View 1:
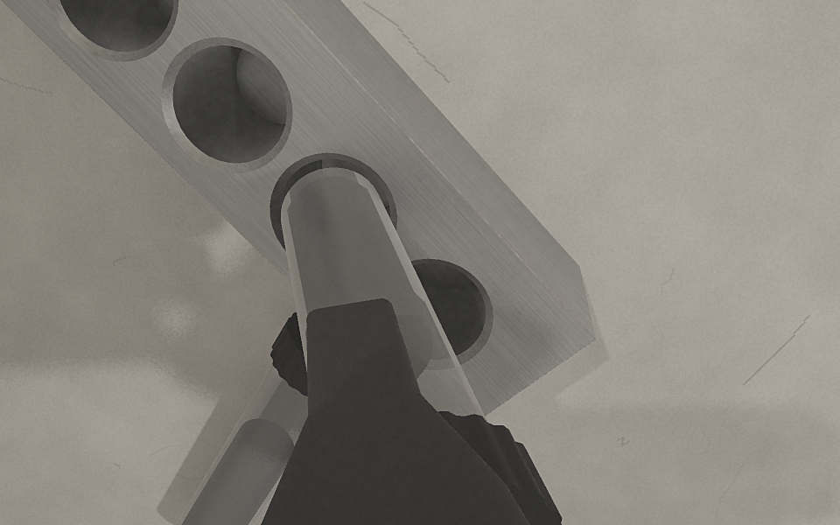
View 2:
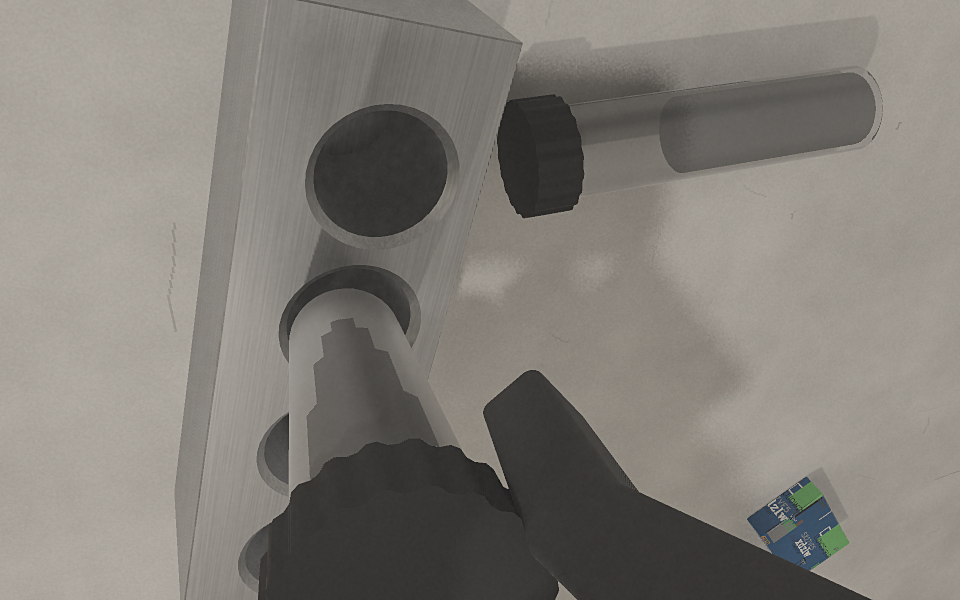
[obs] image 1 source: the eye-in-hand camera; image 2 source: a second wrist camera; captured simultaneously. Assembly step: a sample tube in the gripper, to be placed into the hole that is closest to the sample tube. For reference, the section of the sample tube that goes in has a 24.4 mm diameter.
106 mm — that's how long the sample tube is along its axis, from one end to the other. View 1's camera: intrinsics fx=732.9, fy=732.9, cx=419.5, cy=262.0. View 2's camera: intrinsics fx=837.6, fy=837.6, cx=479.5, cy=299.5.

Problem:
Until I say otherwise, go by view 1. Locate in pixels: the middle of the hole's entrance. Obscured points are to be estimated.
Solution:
x=333, y=216
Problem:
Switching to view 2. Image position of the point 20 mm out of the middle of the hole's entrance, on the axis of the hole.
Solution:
x=371, y=381
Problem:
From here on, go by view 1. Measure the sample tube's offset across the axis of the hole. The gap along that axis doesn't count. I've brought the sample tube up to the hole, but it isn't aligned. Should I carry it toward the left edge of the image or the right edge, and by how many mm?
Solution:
The left edge, 1 mm
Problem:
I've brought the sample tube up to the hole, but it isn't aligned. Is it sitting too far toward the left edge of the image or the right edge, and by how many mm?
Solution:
The right edge, 1 mm
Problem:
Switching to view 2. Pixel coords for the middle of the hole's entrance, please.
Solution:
x=351, y=327
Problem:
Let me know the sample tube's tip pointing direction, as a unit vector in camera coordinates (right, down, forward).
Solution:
[-0.22, -0.22, 0.95]
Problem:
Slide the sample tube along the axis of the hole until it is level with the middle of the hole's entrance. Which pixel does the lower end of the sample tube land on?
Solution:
x=342, y=331
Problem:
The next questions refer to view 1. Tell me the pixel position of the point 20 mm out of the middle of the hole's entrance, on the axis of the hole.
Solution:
x=313, y=245
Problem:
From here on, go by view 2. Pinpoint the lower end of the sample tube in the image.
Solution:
x=345, y=341
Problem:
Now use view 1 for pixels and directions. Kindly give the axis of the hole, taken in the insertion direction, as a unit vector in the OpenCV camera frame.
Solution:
[0.11, -0.39, 0.92]
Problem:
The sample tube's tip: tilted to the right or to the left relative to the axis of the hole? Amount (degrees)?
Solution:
20.0° left
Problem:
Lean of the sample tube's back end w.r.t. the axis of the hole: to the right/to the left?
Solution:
right
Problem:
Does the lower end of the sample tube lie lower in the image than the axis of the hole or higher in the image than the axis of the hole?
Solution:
higher
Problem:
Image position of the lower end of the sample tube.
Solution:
x=331, y=213
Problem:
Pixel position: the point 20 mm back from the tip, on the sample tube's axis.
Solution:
x=343, y=251
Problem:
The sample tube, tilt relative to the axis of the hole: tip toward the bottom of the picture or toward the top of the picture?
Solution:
up
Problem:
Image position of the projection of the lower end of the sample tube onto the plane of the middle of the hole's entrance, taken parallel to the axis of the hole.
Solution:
x=335, y=208
